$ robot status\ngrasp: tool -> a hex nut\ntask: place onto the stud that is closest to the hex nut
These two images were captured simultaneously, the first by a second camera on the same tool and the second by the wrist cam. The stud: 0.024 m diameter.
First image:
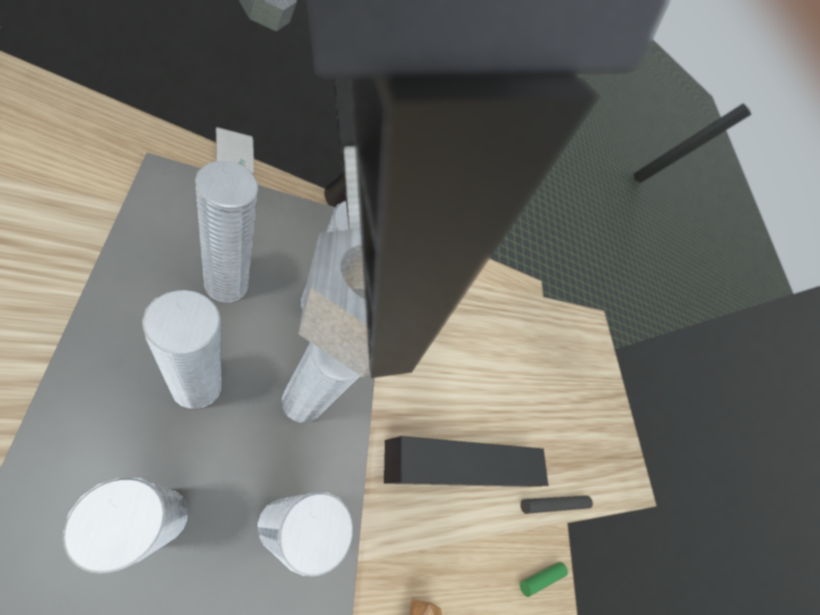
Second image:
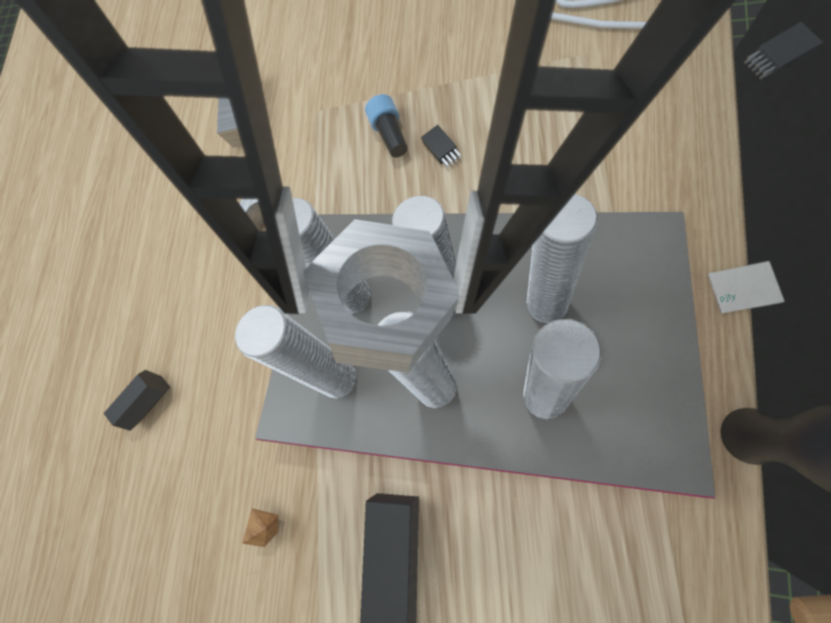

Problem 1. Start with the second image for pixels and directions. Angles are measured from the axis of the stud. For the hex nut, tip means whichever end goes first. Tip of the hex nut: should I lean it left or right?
Right.
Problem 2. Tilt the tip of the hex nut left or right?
Right
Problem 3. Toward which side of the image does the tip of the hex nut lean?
Left
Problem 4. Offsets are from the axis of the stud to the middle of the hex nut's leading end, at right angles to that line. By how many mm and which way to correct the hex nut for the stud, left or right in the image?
1.0 mm left
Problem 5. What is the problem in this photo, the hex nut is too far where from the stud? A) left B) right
B
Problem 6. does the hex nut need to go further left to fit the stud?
yes
